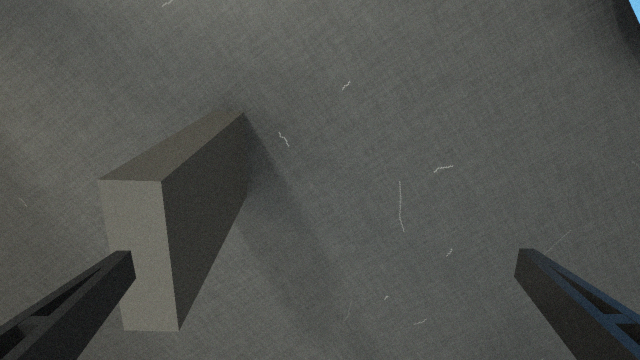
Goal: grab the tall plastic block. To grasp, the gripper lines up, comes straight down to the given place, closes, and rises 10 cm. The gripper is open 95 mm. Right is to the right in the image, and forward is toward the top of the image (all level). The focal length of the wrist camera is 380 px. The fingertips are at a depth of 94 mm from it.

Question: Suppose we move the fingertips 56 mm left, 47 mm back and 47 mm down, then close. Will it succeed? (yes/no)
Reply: no
